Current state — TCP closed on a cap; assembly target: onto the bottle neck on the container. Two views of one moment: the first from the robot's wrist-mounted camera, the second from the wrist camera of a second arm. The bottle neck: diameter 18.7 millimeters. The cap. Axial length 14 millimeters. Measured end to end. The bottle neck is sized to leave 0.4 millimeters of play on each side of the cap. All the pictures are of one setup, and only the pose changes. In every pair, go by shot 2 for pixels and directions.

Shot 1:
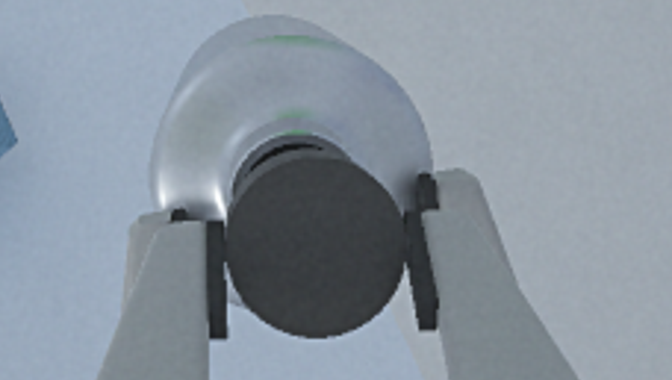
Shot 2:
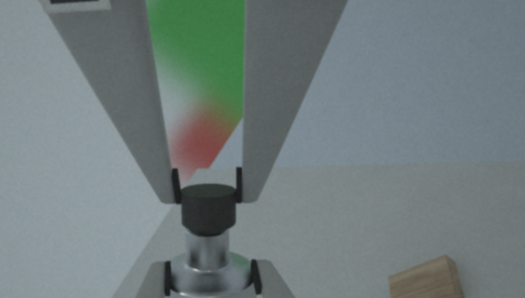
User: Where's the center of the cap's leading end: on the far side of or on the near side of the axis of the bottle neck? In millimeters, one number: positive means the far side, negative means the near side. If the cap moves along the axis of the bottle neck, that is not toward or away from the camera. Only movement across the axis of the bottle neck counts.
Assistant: -3.9

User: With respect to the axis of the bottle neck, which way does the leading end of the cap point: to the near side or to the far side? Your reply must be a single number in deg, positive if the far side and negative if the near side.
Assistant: -3

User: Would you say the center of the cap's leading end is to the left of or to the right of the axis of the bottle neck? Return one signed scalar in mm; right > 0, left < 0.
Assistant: 0.8
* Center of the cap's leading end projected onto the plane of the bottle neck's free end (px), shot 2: (208, 230)

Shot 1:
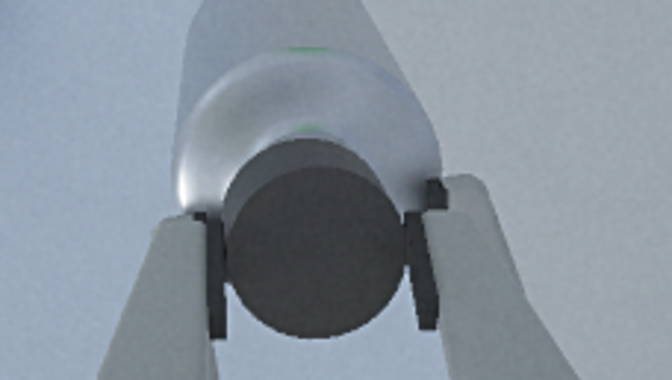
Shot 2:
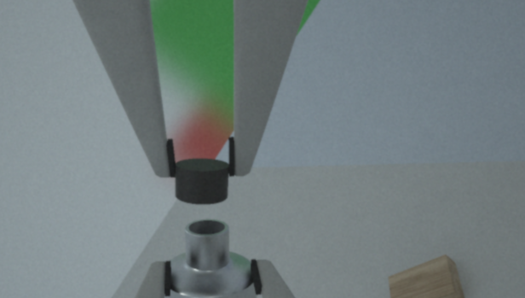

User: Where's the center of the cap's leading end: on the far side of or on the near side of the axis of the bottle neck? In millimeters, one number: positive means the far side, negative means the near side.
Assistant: 4.9

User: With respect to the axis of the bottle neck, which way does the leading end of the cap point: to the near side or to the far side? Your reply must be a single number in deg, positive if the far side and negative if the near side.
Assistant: -1

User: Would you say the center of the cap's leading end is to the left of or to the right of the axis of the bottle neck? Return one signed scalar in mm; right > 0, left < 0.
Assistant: -1.8
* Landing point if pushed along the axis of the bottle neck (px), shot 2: (202, 222)

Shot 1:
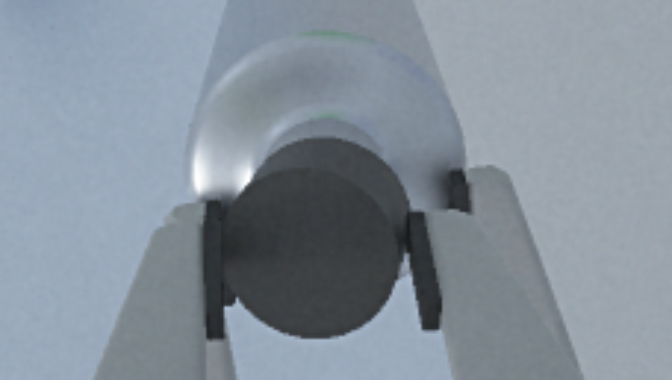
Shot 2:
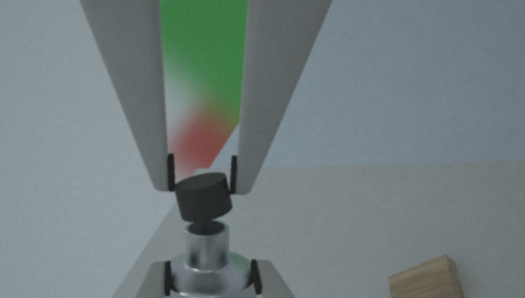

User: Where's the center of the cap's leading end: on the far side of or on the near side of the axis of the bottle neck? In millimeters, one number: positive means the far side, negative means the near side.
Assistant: 2.0

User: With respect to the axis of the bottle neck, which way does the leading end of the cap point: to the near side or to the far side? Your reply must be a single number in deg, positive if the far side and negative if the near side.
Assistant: -1

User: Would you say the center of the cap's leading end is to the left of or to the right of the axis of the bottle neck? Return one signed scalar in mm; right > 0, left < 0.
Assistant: 0.3
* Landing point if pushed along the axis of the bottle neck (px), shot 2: (207, 225)

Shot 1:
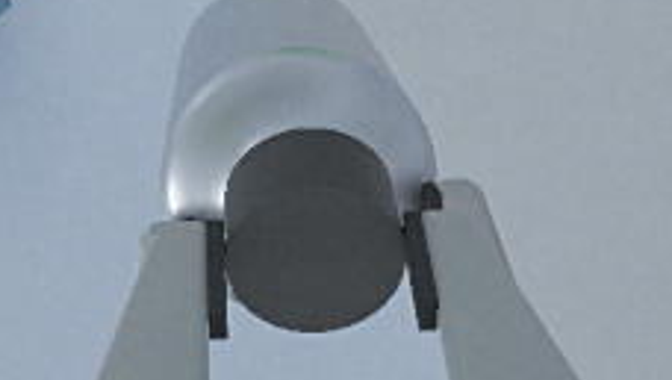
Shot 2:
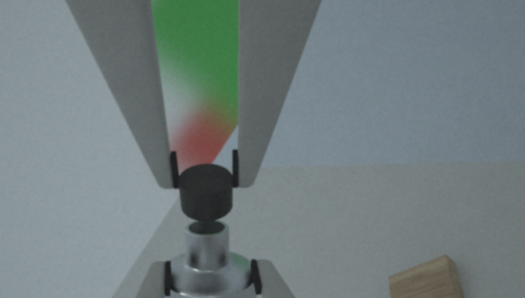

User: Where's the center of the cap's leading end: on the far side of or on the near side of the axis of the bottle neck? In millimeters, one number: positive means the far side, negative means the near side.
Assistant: 5.7

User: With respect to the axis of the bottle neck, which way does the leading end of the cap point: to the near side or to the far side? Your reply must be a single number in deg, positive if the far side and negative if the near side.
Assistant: 19

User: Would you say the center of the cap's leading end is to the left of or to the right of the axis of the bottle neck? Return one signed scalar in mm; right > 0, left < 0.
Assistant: 0.3
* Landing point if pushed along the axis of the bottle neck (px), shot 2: (207, 221)

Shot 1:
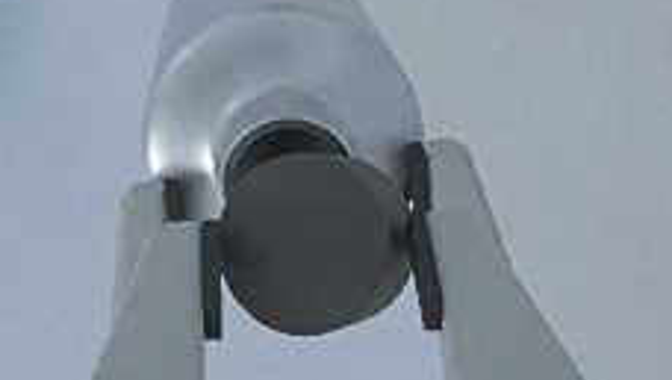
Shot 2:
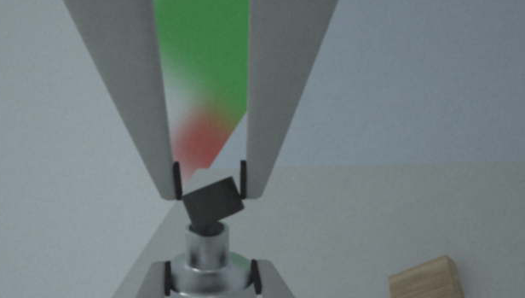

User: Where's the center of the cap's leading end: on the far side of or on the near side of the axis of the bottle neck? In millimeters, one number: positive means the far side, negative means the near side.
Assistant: -6.2

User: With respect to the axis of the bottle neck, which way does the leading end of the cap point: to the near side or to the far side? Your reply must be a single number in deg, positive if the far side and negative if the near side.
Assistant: -18

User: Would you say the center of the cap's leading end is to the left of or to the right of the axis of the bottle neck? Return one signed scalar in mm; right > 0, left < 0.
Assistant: 5.1
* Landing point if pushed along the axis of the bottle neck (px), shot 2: (219, 232)

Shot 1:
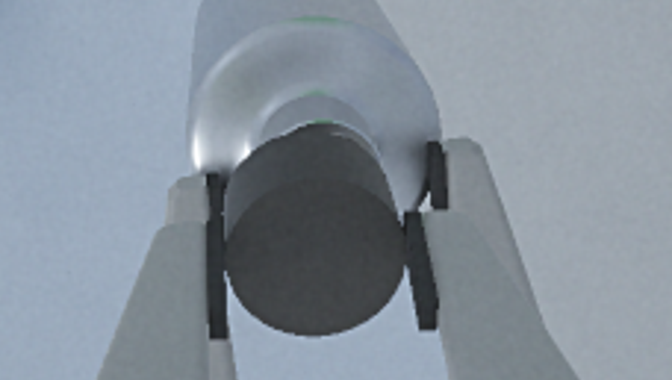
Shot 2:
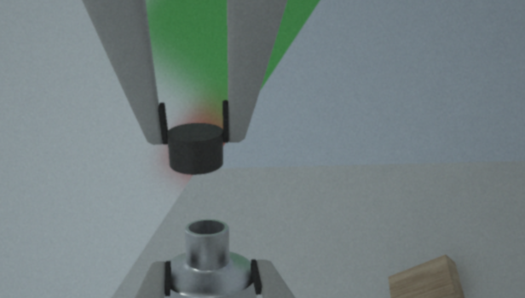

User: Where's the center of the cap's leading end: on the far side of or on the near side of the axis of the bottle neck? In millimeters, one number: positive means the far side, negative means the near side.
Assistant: 4.8

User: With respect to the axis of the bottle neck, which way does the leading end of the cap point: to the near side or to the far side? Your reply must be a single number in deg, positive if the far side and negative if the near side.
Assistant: 9

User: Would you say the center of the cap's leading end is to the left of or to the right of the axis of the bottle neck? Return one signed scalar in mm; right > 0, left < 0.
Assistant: -3.4
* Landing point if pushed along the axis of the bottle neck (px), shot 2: (198, 223)
